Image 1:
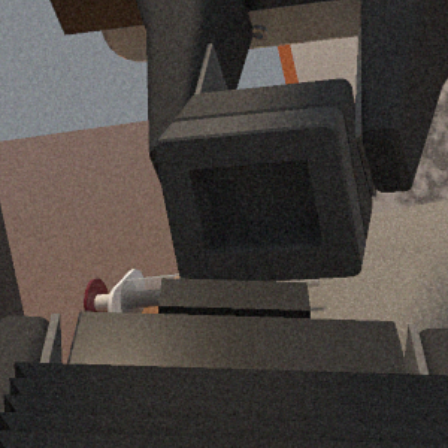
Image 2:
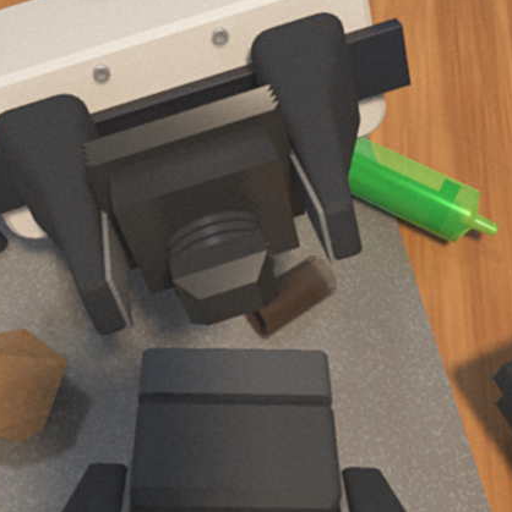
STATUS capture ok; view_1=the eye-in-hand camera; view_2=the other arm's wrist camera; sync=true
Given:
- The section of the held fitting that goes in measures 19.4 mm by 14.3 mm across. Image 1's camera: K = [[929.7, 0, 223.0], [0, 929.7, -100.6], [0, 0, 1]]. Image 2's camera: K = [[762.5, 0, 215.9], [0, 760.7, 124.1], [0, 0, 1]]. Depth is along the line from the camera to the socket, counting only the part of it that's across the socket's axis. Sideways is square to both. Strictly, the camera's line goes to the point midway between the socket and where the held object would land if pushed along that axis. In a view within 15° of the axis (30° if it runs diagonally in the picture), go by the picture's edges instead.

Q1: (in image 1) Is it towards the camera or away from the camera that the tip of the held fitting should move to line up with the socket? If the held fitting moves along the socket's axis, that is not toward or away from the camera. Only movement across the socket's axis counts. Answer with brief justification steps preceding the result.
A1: Image 1: leading end at (232, 307), socket at (255, 208)
Image 2: leading end at (232, 303), socket at (233, 386)
Let g be the gap along the axis, d the offset away from image 1's camera, and s the offset to the right in image 1
s ≈ 2.6 mm
In image 1 it looks 13.3 mm out along the axis: 0.48 g + 0.88 d - 0.02 s = 13.3
In image 2 it looks 15.4 mm out along the axis: 0.88 g - 0.4 d - 0.24 s = 15.4
Solving: g = 20.1 mm, d = 4.2 mm
So: Towards
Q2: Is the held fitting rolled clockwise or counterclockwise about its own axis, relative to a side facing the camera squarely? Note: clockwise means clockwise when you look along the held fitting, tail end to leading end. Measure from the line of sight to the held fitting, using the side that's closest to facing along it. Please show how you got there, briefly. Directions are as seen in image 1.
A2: Across its leading end, its midline runs from (190, 306) to (274, 309)
Square to the camera, that would run from (190, 307) to (274, 307)
So it's rolled about 2° clockwise
So: Clockwise
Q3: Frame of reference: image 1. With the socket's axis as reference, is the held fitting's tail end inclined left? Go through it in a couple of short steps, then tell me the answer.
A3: Leading end at (232, 307)
20 mm back along its center line: (233, 416)
If it were straight, that would be at (194, 402)
The difference has a component of 41.4 px right
At about 8.65 px/mm, that's 41.4 / 8.65 = 4.8 mm
Its tail end leans asin(4.8 / 20) = 14° that way, so its leading end points left
So: No
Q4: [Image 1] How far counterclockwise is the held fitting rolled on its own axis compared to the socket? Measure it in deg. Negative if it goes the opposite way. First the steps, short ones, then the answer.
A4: Across its leading end, its midline runs from (190, 306) to (274, 309)
Matched to the socket, that would run from (191, 314) to (273, 300)
So it's rolled about 13° clockwise
So: -13
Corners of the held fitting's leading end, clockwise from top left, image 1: (191, 278), (275, 281), (272, 336), (190, 333)
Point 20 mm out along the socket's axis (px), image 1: (226, 273)
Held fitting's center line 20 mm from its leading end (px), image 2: (212, 233)
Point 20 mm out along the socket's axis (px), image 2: (233, 289)
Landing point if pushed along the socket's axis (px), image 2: (232, 399)
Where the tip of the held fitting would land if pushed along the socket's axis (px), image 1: (260, 237)
